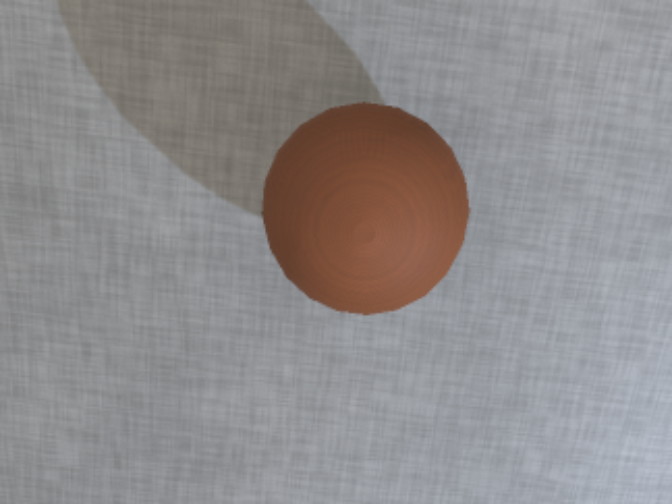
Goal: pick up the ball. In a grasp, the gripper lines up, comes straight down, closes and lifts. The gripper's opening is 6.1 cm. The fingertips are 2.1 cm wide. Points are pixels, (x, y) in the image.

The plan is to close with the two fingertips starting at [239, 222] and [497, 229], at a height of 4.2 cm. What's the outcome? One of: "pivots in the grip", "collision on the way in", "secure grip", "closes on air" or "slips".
slips
